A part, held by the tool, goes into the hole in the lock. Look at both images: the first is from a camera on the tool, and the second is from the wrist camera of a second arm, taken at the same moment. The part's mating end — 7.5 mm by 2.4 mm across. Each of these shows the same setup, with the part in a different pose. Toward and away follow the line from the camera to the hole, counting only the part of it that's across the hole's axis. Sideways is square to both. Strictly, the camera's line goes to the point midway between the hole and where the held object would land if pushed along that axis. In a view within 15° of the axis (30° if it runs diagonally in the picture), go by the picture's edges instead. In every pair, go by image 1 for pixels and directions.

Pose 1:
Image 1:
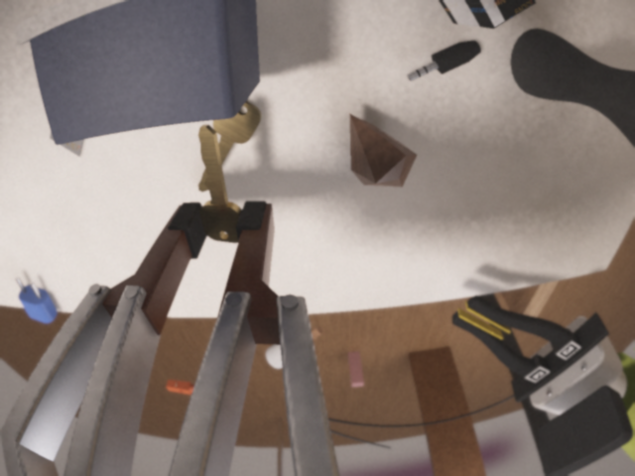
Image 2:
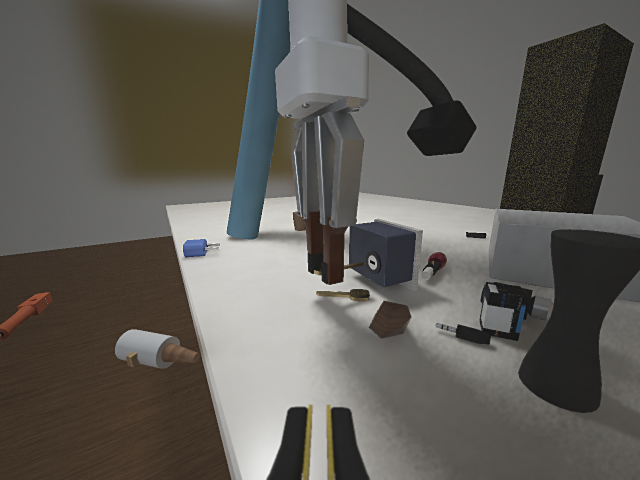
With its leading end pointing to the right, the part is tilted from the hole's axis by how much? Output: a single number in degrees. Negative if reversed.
0.0

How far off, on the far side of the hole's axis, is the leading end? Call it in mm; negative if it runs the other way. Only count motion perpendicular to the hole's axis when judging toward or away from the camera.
0

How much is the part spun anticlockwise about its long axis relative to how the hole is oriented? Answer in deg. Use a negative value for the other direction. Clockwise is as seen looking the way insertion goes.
+11.7

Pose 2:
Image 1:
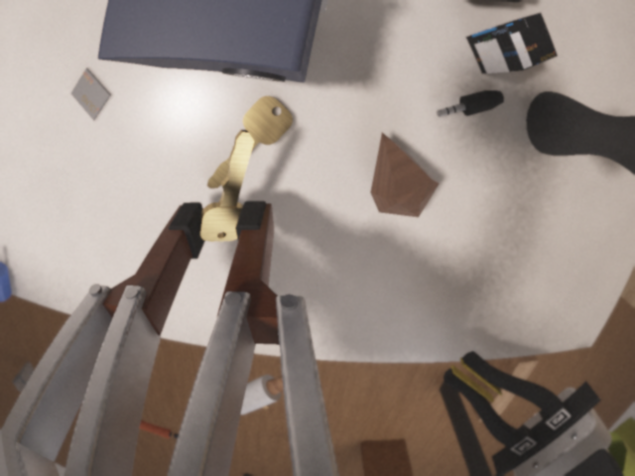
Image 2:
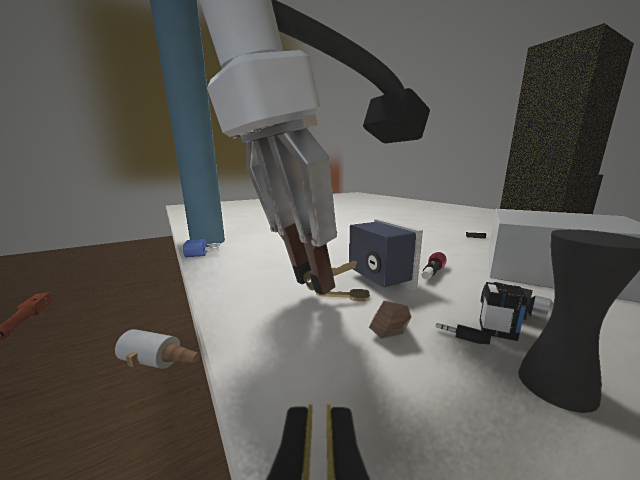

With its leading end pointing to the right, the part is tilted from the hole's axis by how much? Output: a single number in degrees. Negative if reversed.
+6.4

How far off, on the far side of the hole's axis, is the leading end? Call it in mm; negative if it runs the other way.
-3

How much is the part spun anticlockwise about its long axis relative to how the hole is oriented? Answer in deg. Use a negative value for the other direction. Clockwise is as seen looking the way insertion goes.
-29.7

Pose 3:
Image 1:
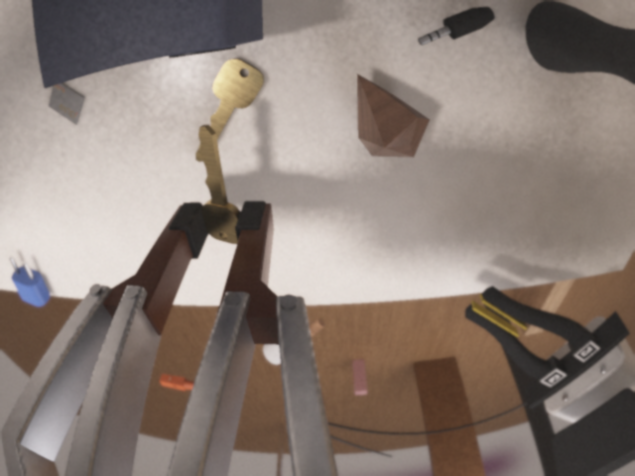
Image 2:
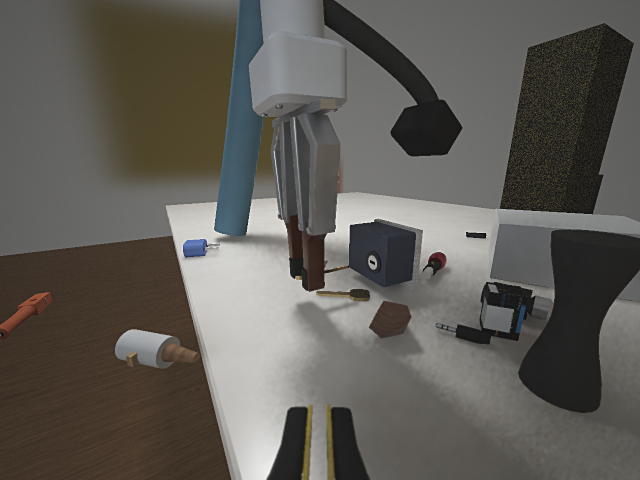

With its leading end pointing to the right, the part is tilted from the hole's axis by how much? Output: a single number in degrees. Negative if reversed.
-0.9

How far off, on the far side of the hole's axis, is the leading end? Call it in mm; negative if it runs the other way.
+1

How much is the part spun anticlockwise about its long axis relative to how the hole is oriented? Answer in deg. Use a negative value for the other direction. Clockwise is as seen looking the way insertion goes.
+19.6

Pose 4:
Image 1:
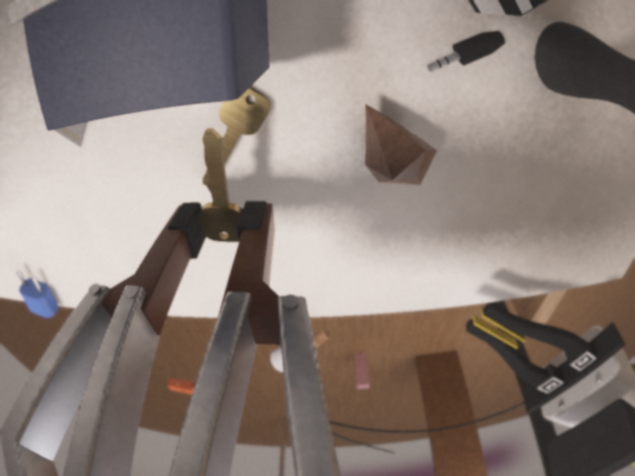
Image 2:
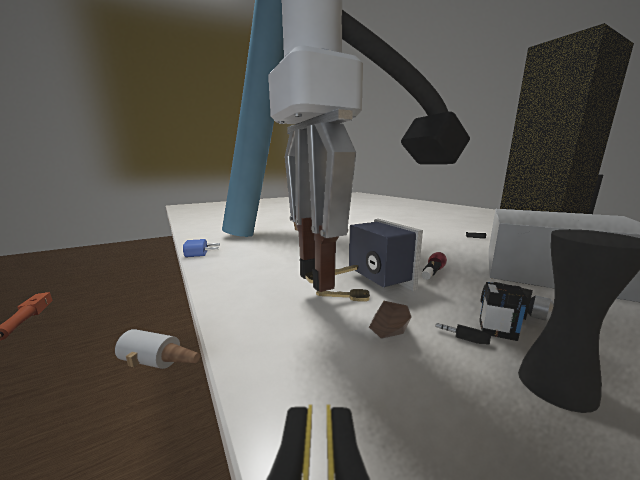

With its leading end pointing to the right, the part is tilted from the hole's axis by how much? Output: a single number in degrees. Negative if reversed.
+2.0

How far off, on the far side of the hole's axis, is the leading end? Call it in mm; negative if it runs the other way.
+3

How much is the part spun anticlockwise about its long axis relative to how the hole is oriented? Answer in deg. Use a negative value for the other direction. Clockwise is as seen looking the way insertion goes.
0.0

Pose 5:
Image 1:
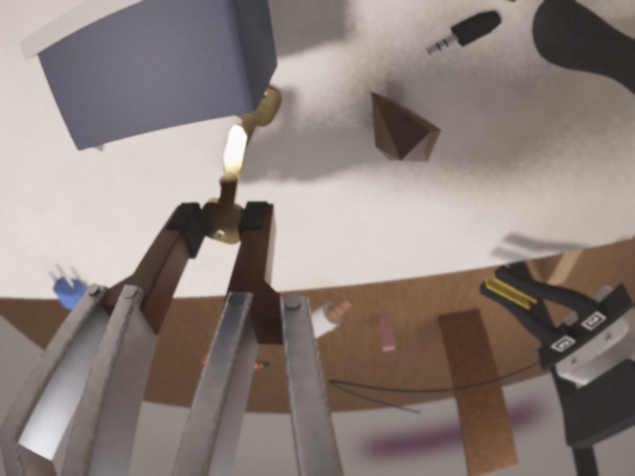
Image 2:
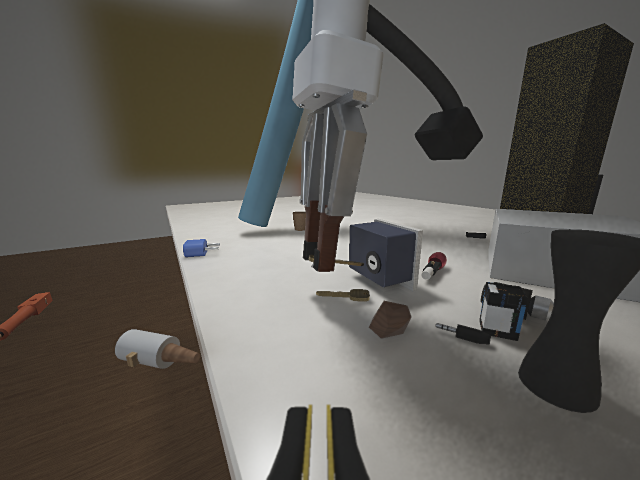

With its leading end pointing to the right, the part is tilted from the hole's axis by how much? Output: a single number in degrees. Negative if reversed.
+23.7

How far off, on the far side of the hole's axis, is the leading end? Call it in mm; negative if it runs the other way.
-2

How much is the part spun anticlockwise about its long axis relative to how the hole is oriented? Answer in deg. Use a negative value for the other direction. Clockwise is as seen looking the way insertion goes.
+5.9
